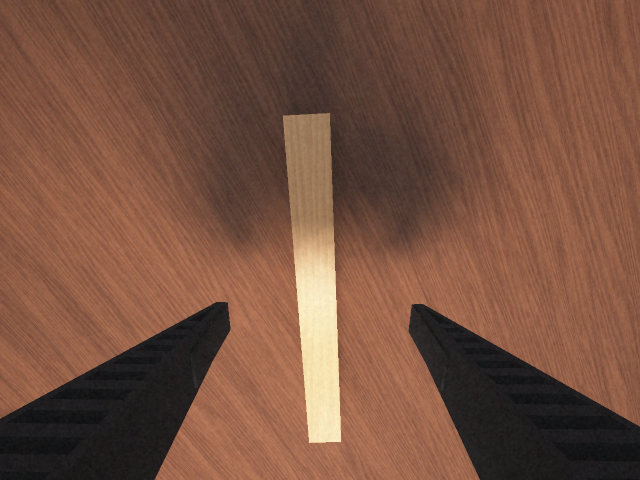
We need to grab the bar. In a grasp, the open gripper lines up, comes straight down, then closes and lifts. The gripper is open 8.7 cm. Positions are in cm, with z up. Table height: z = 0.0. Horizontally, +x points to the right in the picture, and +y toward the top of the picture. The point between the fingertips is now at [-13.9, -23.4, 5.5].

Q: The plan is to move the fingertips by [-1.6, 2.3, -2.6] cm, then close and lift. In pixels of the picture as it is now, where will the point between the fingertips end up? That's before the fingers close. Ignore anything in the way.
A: [291, 254]

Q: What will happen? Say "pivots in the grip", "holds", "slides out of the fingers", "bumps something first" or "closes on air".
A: closes on air

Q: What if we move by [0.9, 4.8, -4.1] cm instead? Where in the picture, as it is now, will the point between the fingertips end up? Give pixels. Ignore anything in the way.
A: [334, 206]

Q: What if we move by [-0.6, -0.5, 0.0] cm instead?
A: [307, 325]

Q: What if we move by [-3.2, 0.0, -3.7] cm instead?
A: [268, 283]

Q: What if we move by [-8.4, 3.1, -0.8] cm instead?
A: [144, 249]

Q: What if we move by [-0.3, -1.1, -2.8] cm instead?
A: [315, 307]

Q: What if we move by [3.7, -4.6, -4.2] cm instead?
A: [373, 340]

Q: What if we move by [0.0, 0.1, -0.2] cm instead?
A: [320, 313]

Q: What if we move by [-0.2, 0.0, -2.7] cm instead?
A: [316, 291]
